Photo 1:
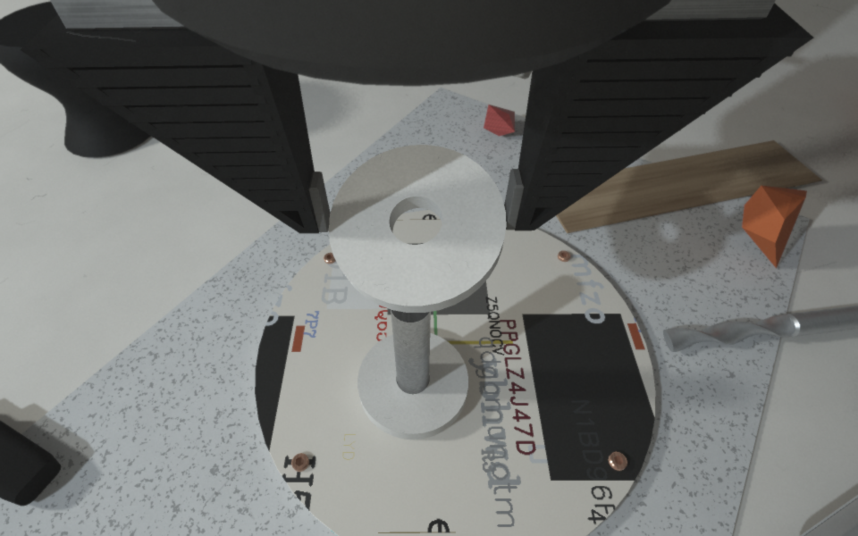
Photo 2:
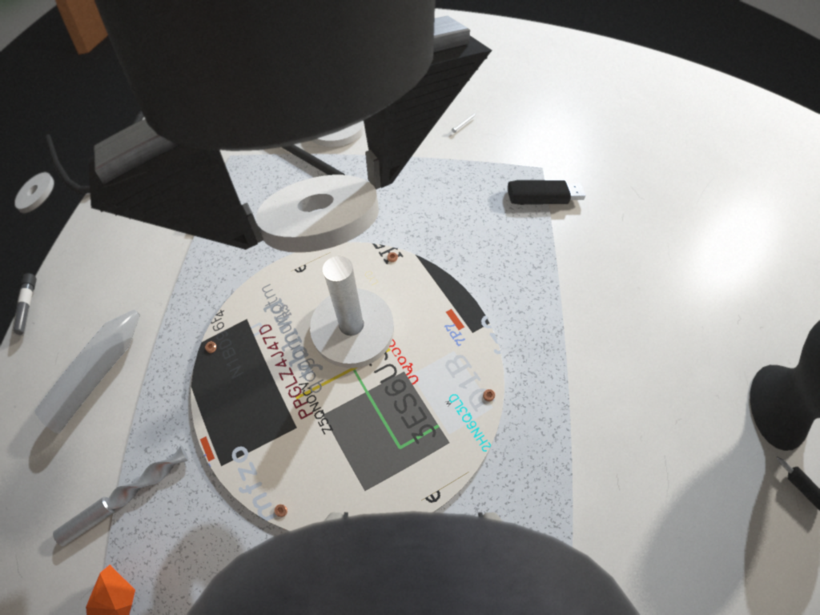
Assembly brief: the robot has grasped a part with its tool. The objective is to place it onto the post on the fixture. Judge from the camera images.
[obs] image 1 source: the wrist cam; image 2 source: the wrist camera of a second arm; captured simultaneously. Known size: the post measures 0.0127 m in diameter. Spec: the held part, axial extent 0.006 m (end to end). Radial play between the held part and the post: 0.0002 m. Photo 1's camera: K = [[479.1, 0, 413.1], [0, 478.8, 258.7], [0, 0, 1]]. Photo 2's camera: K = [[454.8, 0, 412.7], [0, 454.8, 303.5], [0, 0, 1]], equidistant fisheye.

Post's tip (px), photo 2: [337, 268]
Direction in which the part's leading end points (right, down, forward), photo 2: [0.08, 0.74, 0.66]
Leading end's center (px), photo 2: [319, 217]

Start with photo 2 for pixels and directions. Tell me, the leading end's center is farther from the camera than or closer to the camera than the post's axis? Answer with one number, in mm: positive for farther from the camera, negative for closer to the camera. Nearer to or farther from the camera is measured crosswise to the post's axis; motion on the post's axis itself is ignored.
-0.6
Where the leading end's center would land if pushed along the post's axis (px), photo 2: [332, 270]
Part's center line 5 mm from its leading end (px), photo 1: [416, 222]
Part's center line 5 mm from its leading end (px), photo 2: [316, 205]
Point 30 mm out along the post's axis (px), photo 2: [327, 221]
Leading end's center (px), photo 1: [418, 230]
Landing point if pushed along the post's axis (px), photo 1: [418, 305]
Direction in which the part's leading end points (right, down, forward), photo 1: [0.10, 0.36, 0.93]
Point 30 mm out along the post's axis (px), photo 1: [408, 240]

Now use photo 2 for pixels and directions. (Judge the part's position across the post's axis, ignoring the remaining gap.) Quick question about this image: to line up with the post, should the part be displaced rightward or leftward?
It should be displaced rightward.

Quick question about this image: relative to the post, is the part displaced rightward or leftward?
It's displaced leftward.

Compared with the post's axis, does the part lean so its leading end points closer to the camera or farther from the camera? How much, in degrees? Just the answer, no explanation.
19 deg closer
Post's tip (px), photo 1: [410, 305]

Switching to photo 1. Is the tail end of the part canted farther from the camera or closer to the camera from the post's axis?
Closer

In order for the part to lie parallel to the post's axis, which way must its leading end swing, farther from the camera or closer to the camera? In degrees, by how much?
18 deg closer
